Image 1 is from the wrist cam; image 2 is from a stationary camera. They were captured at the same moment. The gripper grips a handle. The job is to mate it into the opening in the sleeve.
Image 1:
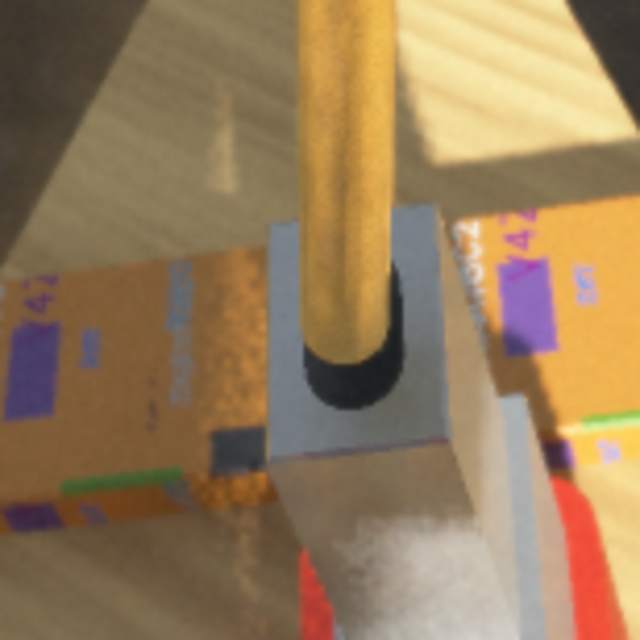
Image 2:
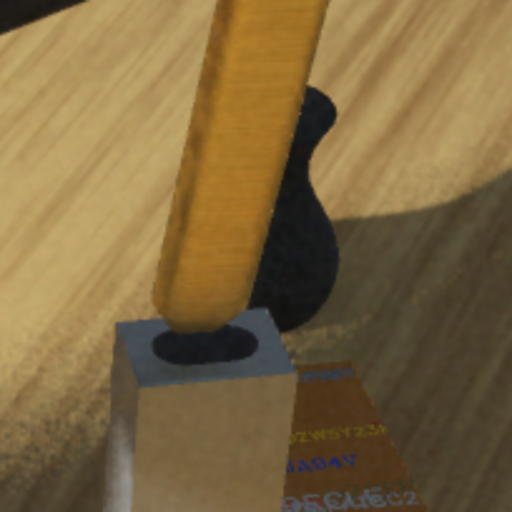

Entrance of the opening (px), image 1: [353, 325]
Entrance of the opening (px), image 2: [204, 344]
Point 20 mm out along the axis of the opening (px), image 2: [217, 208]
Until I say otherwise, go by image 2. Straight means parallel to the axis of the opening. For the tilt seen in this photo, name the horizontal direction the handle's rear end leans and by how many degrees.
Right, 6°
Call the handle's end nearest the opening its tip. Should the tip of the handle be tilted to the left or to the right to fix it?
The tip should be tilted to the right.
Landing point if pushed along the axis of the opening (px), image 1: [353, 345]
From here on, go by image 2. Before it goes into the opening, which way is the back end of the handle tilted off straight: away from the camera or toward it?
The back end is tilted 11° toward the camera.
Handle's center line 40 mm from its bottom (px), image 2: [255, 70]
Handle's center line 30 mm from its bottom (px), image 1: [345, 61]
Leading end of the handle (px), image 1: [343, 319]
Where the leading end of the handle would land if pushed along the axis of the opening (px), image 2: [192, 345]
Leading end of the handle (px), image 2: [194, 321]
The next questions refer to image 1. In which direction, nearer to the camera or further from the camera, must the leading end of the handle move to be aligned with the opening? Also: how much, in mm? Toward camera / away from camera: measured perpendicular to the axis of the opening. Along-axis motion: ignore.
Further, 1.5 mm
